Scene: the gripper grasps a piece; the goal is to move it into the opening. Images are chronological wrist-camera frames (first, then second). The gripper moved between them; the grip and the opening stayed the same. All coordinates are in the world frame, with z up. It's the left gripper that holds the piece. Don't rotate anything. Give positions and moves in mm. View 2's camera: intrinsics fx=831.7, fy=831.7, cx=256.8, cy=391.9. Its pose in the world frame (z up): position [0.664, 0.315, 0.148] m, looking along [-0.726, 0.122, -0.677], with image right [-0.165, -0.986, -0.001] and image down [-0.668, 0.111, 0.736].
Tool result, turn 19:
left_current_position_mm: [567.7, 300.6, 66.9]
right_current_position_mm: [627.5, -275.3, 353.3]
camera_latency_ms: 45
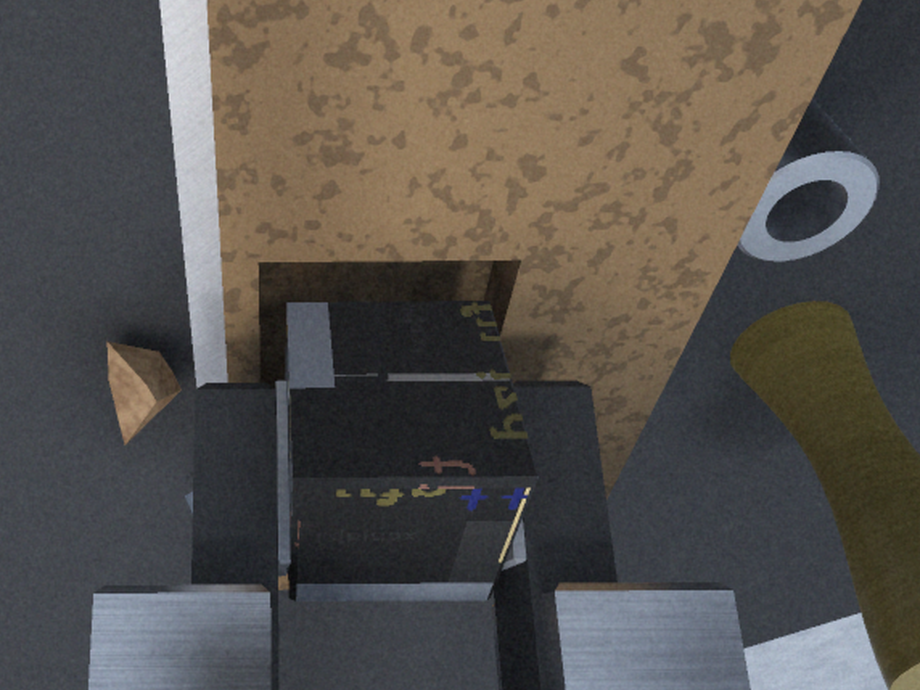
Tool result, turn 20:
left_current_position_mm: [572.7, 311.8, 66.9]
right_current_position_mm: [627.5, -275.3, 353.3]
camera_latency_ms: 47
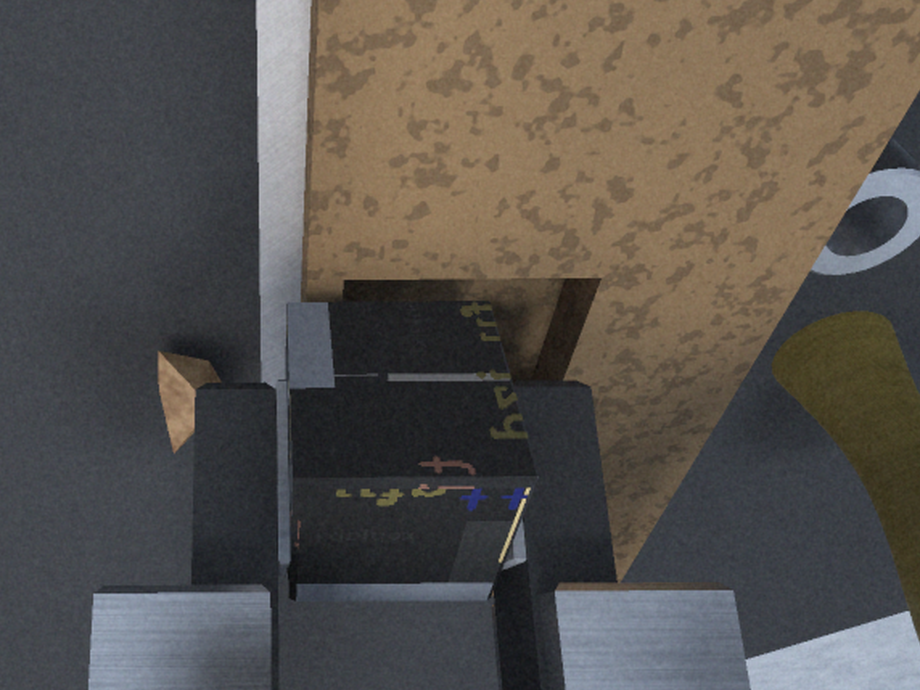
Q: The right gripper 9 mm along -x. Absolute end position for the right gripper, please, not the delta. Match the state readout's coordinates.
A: [618.5, -275.3, 353.3]
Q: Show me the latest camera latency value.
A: 47 ms
